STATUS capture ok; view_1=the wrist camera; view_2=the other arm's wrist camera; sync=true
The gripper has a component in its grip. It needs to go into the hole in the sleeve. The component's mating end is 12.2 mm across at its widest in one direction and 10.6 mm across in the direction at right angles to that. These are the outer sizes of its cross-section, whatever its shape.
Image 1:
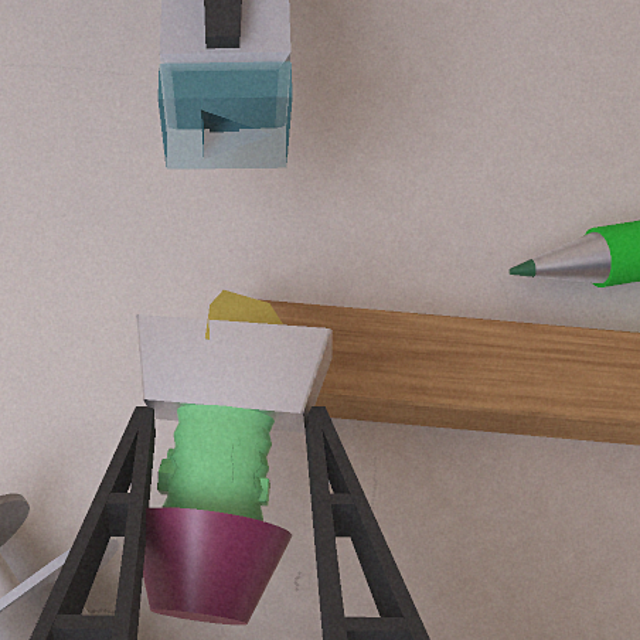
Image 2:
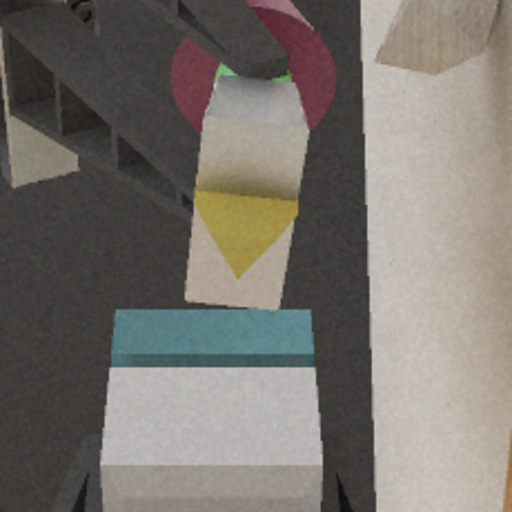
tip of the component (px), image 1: (240, 301)
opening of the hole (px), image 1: (225, 135)
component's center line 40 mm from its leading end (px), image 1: (205, 564)
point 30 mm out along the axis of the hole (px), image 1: (225, 299)
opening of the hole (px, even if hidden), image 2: (213, 393)
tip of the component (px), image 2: (241, 251)
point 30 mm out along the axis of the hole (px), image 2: (214, 229)
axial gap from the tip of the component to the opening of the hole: 28.8 mm
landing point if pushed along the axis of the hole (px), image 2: (244, 410)
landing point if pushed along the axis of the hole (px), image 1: (239, 146)
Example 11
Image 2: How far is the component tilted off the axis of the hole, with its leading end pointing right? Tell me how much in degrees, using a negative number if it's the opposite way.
-3.1
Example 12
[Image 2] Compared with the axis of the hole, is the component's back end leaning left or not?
no
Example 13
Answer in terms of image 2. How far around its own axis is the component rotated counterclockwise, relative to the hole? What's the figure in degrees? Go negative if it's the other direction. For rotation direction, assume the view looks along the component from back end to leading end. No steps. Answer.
+5.6
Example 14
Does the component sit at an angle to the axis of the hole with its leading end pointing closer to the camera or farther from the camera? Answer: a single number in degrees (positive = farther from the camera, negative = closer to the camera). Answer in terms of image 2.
+7.2
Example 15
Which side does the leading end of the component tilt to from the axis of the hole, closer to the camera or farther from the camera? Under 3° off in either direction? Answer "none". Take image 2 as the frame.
farther
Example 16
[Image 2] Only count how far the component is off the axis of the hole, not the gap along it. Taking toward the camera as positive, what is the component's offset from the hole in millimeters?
-2.3 mm
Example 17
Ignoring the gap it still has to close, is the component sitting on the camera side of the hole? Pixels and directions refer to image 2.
No
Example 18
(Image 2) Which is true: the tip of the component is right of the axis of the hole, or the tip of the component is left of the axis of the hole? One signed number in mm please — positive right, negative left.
+3.1
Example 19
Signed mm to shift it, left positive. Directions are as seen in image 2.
3.1 mm
